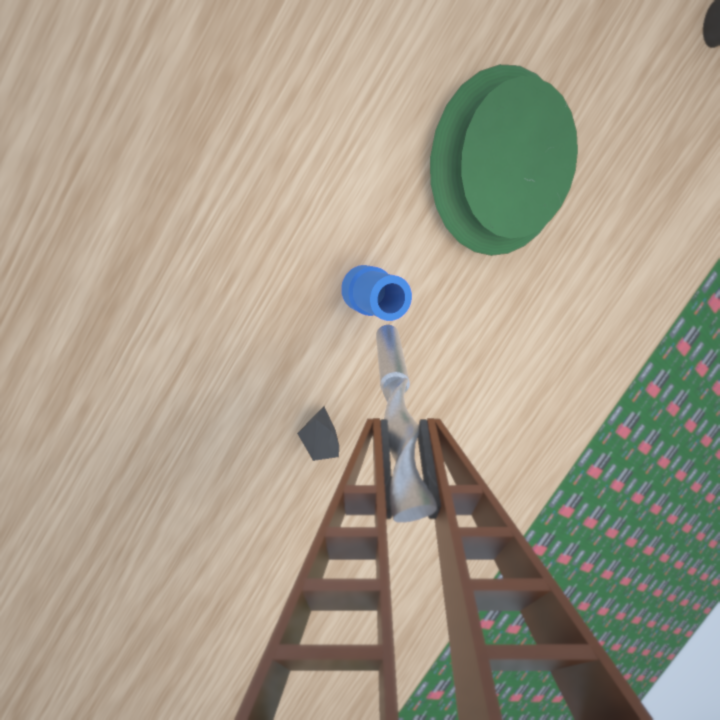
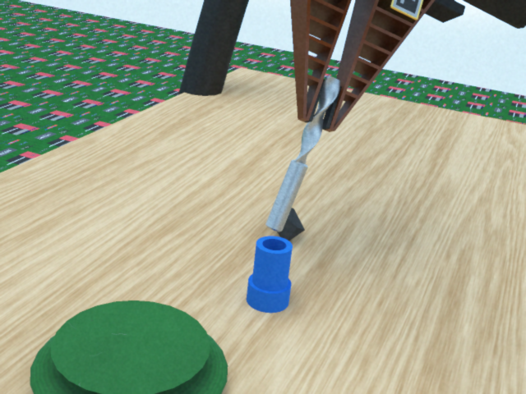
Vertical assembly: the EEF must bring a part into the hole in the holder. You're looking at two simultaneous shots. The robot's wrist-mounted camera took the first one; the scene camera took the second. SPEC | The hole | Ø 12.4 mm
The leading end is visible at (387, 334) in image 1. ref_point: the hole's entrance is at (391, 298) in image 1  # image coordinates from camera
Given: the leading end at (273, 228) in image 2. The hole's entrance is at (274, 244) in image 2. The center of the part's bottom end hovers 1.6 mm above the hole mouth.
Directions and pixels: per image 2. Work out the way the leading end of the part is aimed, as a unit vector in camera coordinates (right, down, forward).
[-0.37, 0.92, 0.13]

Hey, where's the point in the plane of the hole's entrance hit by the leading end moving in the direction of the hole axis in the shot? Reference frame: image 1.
(385, 333)

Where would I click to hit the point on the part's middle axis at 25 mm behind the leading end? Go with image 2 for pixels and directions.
(290, 185)

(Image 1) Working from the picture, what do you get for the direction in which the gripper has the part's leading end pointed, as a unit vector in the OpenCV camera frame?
[0.00, -0.50, 0.86]

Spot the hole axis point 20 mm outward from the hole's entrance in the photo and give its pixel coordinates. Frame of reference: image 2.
(278, 209)

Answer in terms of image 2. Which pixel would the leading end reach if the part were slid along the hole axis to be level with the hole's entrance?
(272, 231)

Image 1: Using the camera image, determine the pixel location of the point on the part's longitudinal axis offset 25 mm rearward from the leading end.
(392, 365)

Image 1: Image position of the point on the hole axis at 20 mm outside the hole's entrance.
(414, 306)

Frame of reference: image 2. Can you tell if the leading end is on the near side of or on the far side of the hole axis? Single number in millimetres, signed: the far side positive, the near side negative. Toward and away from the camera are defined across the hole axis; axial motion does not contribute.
14.4

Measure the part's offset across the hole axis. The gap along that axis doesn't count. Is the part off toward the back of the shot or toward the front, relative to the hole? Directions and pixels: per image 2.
Toward the back

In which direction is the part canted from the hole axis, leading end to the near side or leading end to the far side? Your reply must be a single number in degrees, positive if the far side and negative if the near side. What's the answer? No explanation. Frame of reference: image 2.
-17

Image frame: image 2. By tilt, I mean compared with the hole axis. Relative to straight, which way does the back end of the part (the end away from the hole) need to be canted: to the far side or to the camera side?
Camera side

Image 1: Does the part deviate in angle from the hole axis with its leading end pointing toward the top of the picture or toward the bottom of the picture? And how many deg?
19 degrees up

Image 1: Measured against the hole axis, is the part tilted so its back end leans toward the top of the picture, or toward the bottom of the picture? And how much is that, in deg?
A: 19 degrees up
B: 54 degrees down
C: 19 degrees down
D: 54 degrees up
C
